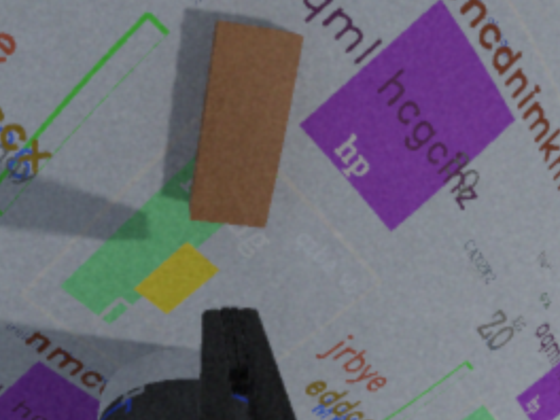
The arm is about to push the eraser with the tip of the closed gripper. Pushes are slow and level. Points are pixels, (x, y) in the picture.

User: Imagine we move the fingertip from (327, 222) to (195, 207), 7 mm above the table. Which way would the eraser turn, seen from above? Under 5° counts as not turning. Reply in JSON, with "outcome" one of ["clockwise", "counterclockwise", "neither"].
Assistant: {"outcome": "clockwise"}
